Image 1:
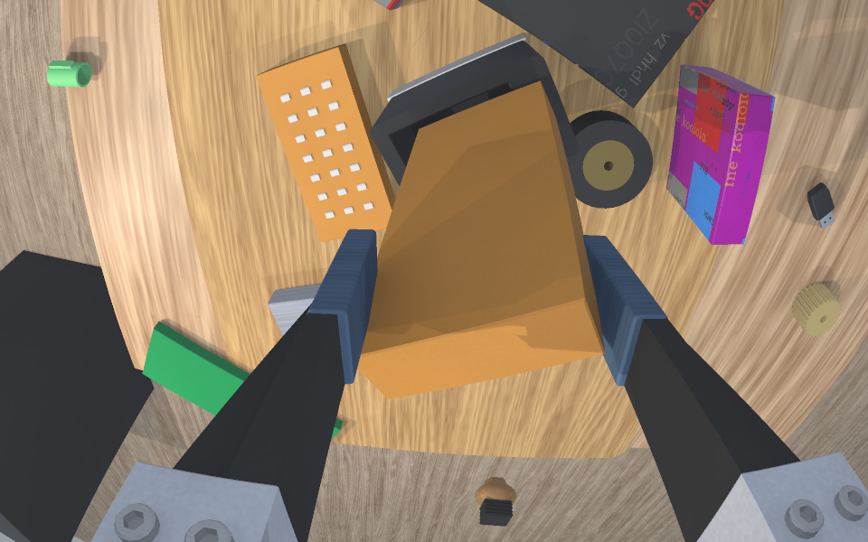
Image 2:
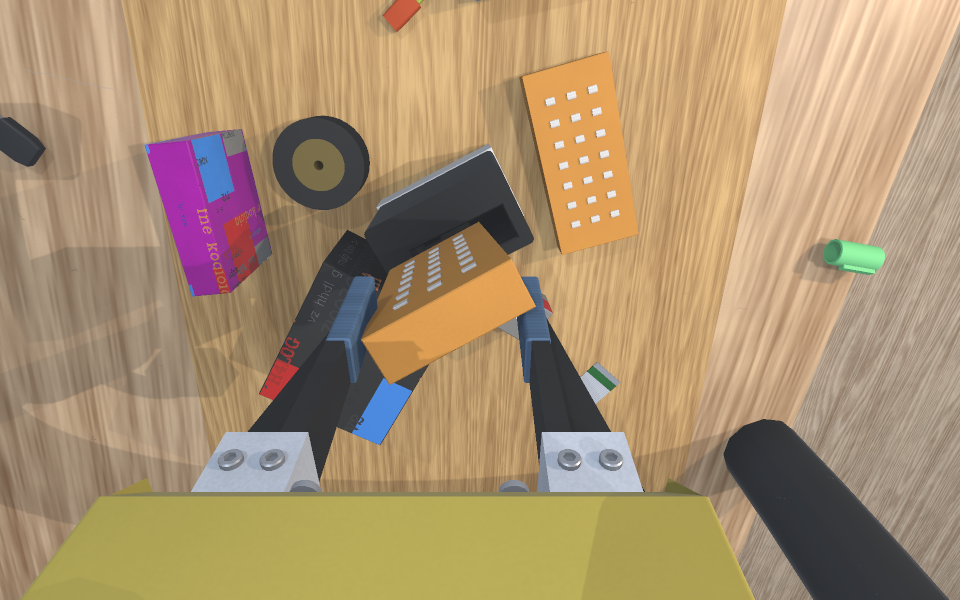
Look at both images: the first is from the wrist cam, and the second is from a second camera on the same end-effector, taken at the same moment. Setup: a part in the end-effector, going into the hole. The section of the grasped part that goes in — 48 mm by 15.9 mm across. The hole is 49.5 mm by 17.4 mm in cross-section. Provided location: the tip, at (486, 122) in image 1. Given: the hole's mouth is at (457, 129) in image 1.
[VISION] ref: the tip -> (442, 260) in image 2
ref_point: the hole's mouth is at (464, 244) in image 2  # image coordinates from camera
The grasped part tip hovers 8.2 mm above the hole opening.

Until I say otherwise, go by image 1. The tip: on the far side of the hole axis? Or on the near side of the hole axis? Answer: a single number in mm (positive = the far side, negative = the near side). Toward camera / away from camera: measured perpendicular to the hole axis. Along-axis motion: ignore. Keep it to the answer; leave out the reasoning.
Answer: -4.8
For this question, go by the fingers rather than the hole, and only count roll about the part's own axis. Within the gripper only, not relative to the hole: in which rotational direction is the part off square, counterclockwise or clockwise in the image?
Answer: Counterclockwise
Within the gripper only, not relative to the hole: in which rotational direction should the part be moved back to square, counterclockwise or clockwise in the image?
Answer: Clockwise
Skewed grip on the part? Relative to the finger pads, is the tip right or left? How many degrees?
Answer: right, 5 degrees
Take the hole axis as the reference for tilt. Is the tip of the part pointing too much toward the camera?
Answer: Yes
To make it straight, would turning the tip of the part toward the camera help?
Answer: No
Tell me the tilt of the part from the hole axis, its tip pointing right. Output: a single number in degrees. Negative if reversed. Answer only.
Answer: 3
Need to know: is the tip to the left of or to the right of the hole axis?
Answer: right
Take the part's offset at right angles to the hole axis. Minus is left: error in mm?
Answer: 11.0 mm
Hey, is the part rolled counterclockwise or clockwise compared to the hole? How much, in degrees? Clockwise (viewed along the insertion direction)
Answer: counterclockwise, 1 degree
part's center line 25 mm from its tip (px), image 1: (485, 154)
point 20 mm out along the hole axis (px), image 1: (456, 145)
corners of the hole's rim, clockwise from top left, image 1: (390, 135), (508, 84), (525, 124), (410, 172)
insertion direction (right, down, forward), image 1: [0.07, -0.56, 0.83]
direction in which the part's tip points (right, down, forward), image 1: [0.11, -0.67, 0.73]
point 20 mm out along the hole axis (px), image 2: (464, 256)
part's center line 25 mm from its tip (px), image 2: (443, 270)
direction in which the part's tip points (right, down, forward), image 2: [-0.09, -0.23, 0.97]
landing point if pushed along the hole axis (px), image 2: (442, 255)
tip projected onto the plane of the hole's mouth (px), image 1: (486, 116)
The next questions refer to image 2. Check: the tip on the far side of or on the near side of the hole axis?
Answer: far side
